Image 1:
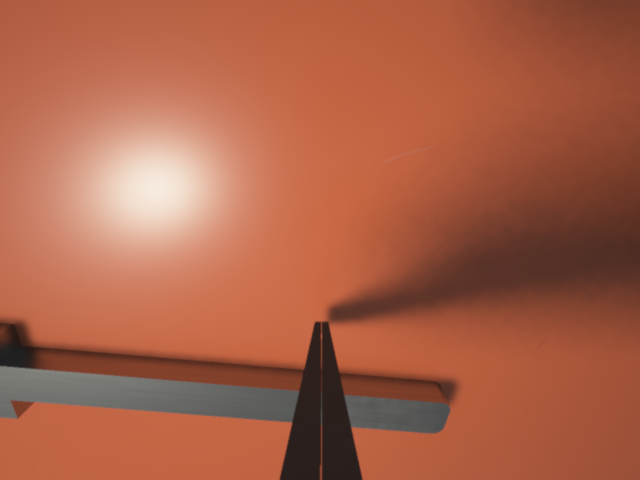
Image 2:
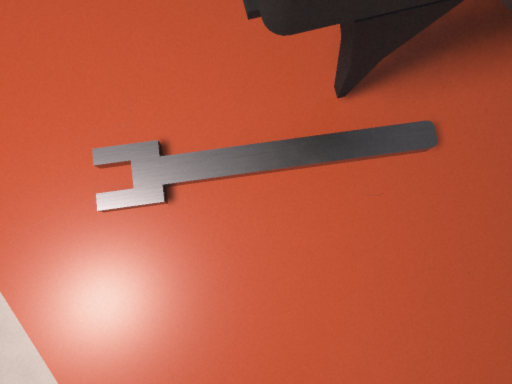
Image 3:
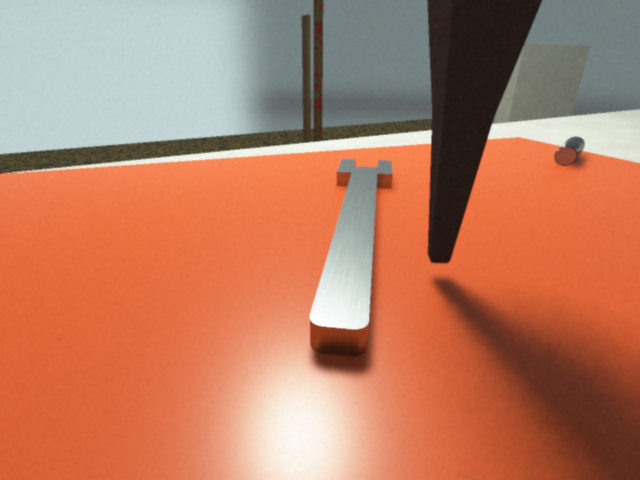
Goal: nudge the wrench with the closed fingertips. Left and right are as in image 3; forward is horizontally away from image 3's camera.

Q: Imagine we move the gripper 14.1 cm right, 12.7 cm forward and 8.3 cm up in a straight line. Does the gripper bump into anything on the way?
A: No
